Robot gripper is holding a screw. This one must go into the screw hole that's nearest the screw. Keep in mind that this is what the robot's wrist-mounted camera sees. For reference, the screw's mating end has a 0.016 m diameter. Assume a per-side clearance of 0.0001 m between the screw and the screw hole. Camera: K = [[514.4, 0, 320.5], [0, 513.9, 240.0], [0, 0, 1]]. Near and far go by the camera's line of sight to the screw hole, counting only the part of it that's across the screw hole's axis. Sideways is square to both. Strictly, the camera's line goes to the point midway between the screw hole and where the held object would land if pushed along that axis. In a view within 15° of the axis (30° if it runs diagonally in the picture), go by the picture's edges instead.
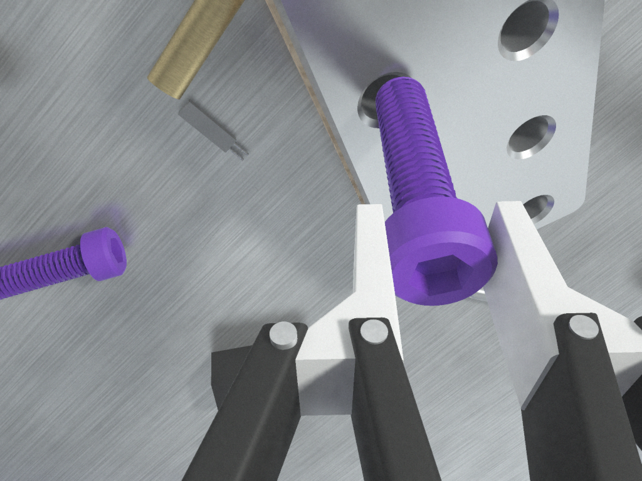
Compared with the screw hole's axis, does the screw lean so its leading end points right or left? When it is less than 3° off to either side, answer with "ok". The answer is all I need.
Right

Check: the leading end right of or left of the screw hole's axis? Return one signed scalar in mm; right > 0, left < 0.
3.6

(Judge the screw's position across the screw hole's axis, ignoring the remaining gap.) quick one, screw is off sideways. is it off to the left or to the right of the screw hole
to the right

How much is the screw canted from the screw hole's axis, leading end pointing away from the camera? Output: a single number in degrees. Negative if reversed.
11
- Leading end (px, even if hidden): (400, 98)
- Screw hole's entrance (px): (387, 101)
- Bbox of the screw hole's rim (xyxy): [363, 78, 411, 123]
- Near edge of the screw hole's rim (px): (375, 84)
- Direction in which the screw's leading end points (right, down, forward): [-0.02, -0.73, 0.68]
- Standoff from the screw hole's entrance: 3.0 mm
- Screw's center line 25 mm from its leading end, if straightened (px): (434, 147)
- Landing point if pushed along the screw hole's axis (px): (396, 93)
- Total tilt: 16°
